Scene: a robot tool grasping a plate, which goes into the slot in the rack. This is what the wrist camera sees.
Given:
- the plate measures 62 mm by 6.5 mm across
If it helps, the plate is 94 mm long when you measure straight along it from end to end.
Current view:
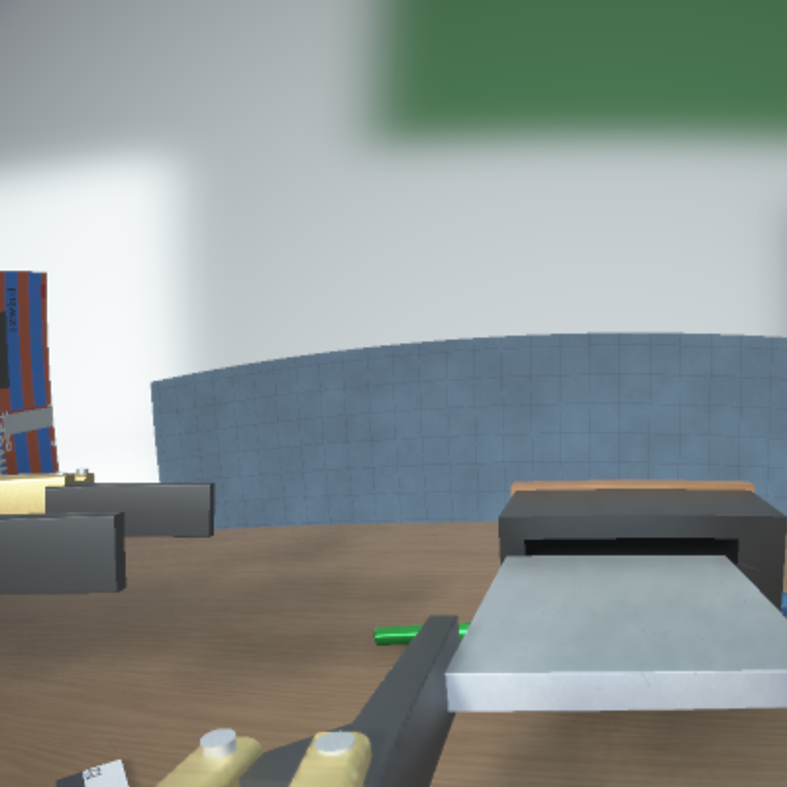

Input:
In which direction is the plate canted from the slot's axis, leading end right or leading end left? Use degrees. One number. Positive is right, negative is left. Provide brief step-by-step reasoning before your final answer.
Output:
Leading end at [616, 566]
50 mm back along its center line: [626, 614]
If it were straight, that would be at [625, 624]
The difference has a component of 1.7 px right
At about 4.64 px/mm, that's 1.7 / 4.64 = 0.4 mm
Its tail end leans asin(0.4 / 50) = 0° that way
Answer: 0
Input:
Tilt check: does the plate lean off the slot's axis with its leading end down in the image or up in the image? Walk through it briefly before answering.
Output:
Leading end at [616, 566]
50 mm back along its center line: [626, 614]
If it were straight, that would be at [625, 624]
The difference has a component of 10.5 px up in the image
At about 4.39 px/mm, that's 10.5 / 4.39 = 2.4 mm
Its tail end leans asin(2.4 / 50) = 3° that way, so its leading end points down in the image
Answer: Down
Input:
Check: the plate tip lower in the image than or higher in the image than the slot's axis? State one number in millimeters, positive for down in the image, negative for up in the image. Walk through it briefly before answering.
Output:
Leading end at [616, 566], slot at [632, 551]
Gap along the axis ≈ 9.6 mm
Pushed straight in, it lands at [615, 558]
Its miss has a component of 6.7 px down in the image
Scale that way ≈ 3.29 px/mm
Offset = 6.7 / 3.29 = 2.0 mm
Answer: 2.0
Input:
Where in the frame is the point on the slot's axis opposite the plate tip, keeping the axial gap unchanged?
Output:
[634, 559]
